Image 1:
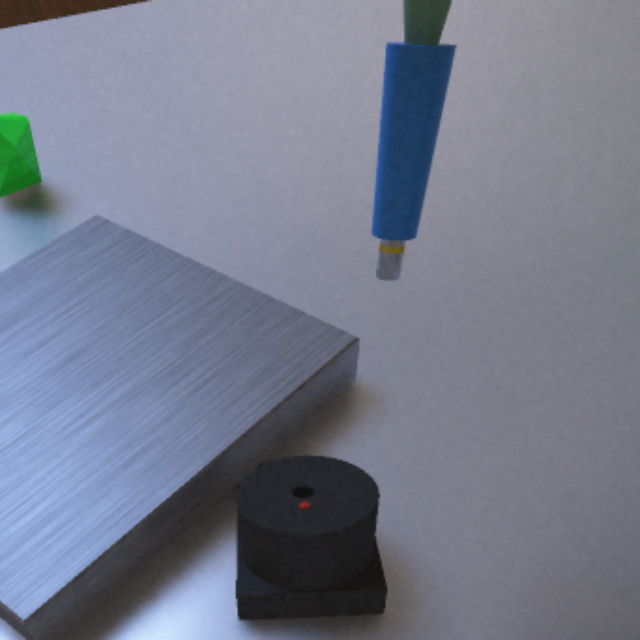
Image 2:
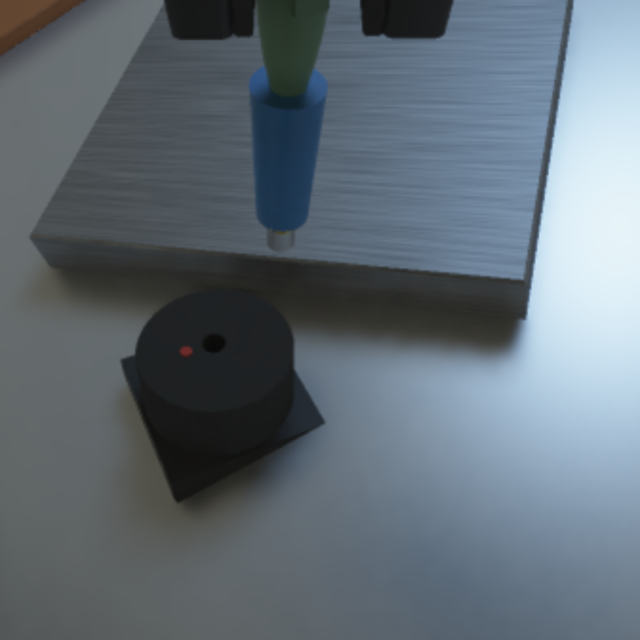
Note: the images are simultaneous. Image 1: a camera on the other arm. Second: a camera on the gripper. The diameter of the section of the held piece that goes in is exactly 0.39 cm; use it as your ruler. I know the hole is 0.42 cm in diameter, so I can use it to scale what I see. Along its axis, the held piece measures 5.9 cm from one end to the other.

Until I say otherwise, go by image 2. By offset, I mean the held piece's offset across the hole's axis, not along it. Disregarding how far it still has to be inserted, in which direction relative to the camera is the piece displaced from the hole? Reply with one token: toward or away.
toward

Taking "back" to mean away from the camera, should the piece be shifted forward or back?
back

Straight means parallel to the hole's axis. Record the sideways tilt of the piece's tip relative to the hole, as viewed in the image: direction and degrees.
Left, 2°

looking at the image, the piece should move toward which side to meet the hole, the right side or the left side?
the left side

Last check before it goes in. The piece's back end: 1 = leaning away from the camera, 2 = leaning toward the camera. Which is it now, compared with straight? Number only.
2
